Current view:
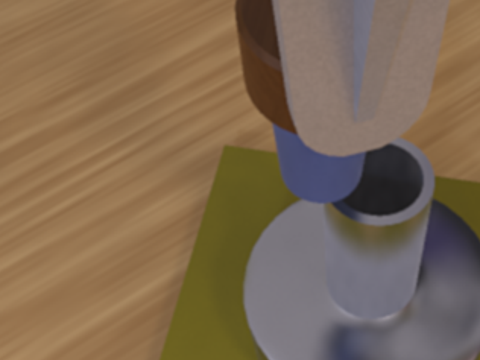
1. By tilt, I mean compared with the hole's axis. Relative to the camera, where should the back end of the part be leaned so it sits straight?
Away from the camera
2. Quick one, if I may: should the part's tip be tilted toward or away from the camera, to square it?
Toward
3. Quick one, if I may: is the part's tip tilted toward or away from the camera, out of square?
Away
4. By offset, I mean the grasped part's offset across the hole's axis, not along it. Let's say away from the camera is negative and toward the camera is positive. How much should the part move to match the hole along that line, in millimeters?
-3 mm
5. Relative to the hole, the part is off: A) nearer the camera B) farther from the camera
A
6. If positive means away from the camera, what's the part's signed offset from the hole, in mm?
-3 mm
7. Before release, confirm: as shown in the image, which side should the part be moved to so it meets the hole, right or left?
Right
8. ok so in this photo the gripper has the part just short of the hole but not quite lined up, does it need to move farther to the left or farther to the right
farther to the right
